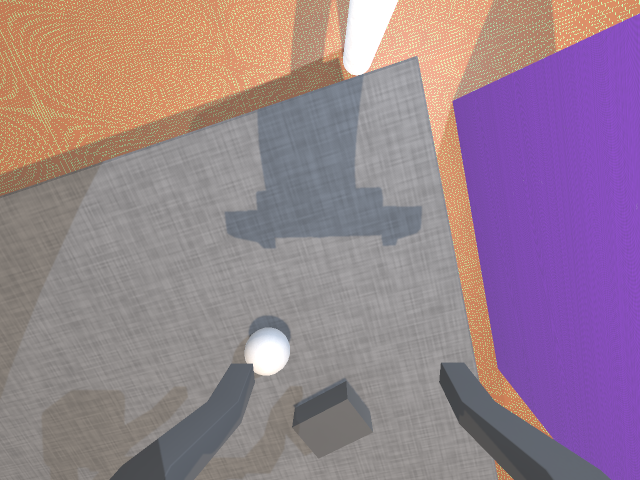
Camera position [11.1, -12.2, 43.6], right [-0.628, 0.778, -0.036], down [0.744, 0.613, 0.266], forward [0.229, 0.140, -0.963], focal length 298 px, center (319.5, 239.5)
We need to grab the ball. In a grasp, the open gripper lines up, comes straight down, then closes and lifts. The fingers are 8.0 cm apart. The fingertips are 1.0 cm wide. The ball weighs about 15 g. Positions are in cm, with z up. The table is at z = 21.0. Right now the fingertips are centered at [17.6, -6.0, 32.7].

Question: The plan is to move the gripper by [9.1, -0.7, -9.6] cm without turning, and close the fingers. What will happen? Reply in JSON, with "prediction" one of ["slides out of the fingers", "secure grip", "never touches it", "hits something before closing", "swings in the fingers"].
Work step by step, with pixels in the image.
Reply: Open fingertips: [212, 357] and [310, 357]
Their height above the table: 2.1 cm
Way in: clear.
The fingers overlap it by 1.6 cm from their tips.
Width at the pads: 3.5 cm
Once gripped, the pads press on it about 10° from head-on.
Weight: about 15 g
Center of mass: [267, 350], 0.4 cm horizontally from the middle of where it's gripped
The pads can hold that.
Answer: {"prediction": "secure grip"}

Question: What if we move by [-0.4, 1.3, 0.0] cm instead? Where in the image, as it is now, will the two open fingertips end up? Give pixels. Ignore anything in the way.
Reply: [283, 383] and [468, 383]

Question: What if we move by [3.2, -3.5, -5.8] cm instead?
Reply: [203, 311] and [329, 309]

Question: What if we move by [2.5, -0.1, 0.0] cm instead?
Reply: [220, 407] and [398, 408]

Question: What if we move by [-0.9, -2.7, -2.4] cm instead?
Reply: [233, 298] and [396, 295]

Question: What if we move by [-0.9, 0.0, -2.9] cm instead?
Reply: [277, 323] and [432, 322]

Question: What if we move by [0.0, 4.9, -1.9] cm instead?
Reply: [338, 399] and [495, 399]

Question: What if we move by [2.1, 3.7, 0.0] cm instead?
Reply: [292, 445] and [465, 446]

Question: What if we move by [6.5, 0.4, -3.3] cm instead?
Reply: [210, 409] and [344, 409]
